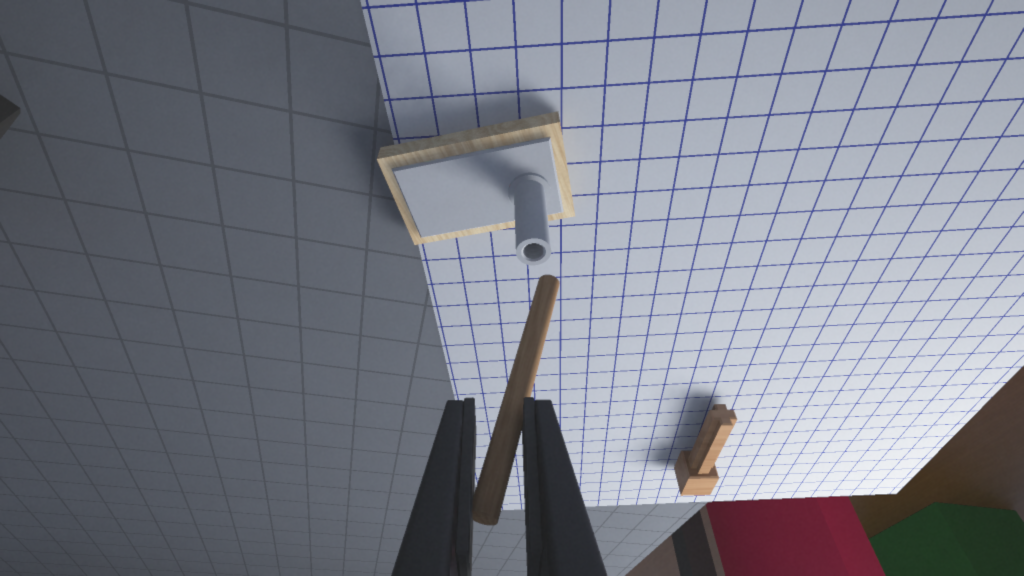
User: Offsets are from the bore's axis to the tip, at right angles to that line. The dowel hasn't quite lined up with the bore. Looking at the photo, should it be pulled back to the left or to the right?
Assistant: It should be pulled back to the left.
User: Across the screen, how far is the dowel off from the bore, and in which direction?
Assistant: 3.8 mm to the right
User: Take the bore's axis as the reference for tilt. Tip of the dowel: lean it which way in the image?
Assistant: Left
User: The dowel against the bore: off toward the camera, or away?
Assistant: toward the camera
